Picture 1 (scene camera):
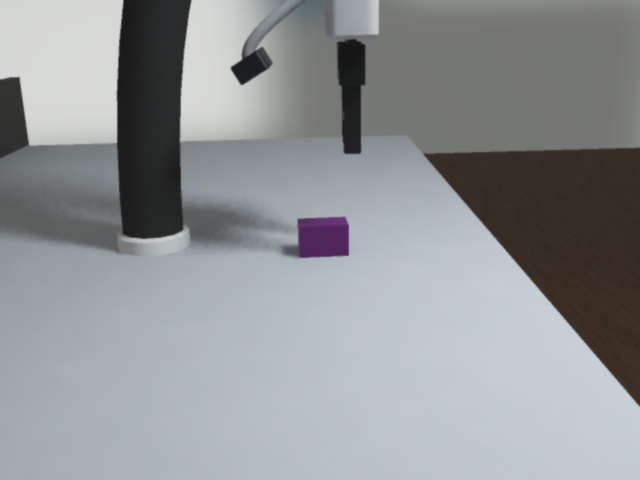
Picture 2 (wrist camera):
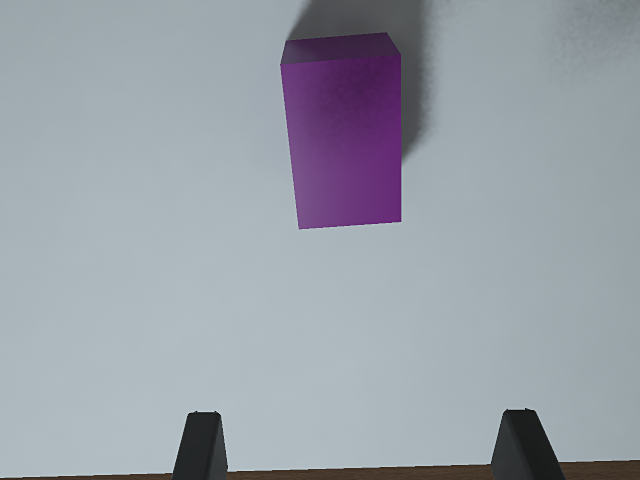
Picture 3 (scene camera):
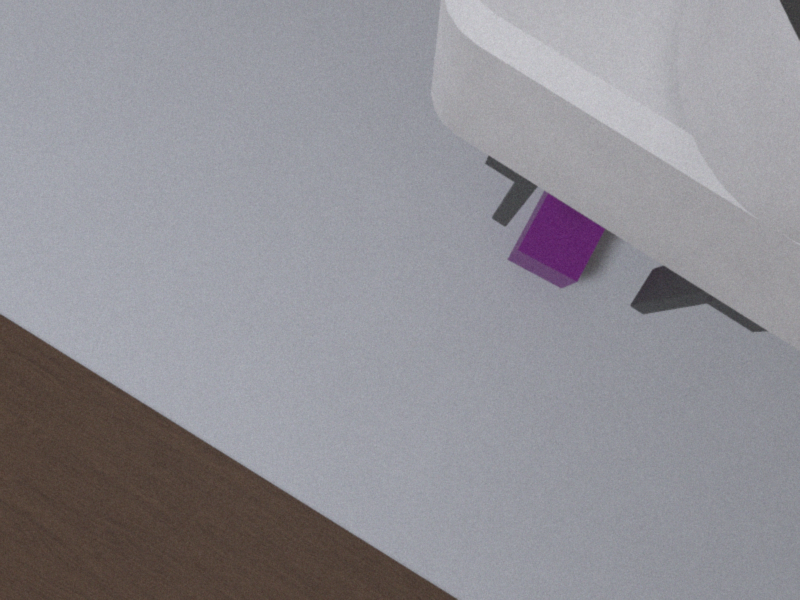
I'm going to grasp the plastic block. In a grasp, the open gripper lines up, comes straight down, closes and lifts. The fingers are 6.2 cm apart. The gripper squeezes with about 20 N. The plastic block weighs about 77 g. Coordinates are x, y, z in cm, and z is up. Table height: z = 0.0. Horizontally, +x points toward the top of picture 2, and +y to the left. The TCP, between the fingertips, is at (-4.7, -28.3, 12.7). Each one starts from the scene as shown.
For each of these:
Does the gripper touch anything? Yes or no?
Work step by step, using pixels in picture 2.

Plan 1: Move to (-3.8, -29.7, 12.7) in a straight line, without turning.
Path of the gripper's tip: (360, 434) to (425, 408)
Height above the table: 12.7 cm to 12.7 cm
Nothing is in the way.
Answer: No

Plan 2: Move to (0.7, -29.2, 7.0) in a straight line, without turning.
Path of the gripper's tip: (360, 434) to (387, 130)
Height above the table: 12.7 cm to 7.0 cm
Nothing is in the way.
Answer: No
